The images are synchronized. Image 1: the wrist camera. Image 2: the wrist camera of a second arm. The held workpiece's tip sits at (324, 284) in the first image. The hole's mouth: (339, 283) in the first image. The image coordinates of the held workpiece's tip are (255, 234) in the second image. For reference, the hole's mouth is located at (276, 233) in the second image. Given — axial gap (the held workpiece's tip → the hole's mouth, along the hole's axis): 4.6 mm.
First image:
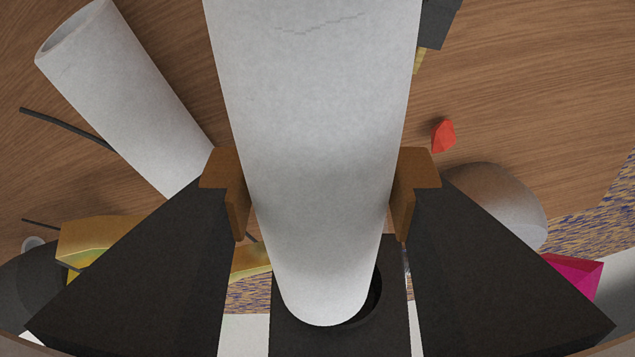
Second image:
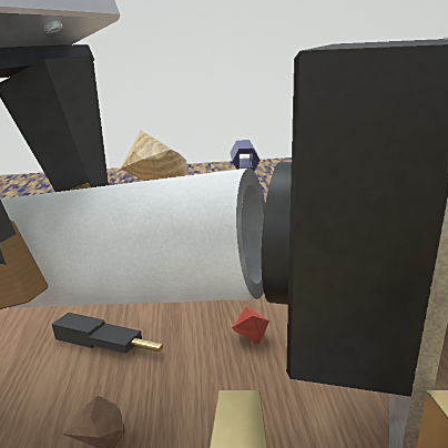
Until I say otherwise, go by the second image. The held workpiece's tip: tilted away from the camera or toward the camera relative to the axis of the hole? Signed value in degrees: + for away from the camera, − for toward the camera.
-1.4

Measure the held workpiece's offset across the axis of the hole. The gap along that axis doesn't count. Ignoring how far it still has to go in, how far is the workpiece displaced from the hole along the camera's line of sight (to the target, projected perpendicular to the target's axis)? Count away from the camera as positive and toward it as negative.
-6.4 mm

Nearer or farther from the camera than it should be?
nearer
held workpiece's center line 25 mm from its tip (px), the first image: (323, 254)
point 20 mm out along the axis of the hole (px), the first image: (342, 268)
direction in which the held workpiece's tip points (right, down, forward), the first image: [0.03, 0.67, 0.74]
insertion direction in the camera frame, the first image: [0.00, 0.56, 0.83]
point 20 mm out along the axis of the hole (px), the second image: (207, 229)
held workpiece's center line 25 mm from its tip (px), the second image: (168, 241)
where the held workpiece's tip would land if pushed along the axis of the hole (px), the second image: (272, 235)
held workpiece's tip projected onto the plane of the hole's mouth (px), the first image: (324, 287)

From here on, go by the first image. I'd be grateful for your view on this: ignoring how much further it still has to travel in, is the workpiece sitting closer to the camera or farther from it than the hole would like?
closer

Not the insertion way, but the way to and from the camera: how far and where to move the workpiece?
2.4 mm farther from the camera

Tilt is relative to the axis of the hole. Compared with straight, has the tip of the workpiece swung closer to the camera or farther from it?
closer

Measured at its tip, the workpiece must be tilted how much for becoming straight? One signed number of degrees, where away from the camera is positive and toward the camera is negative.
+7.7°
